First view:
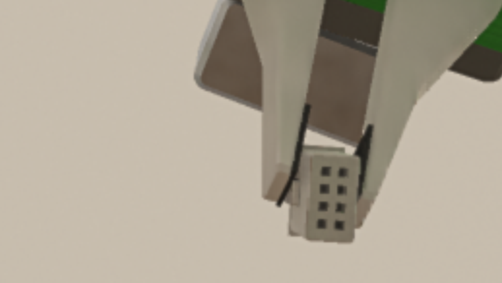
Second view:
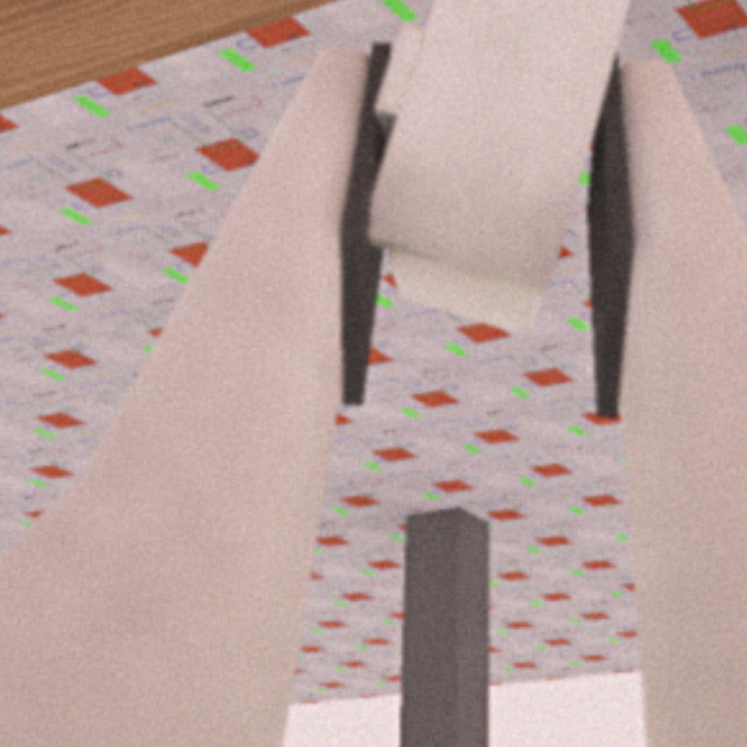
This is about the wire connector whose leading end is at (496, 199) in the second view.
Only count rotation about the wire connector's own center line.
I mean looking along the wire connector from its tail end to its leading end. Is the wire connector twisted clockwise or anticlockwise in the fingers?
Clockwise
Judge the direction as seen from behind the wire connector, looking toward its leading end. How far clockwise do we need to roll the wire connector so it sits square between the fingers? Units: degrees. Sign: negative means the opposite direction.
-14
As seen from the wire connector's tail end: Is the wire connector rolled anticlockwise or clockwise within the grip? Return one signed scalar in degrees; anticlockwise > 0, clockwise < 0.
-14
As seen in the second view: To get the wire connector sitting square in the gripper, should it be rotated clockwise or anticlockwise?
Anticlockwise
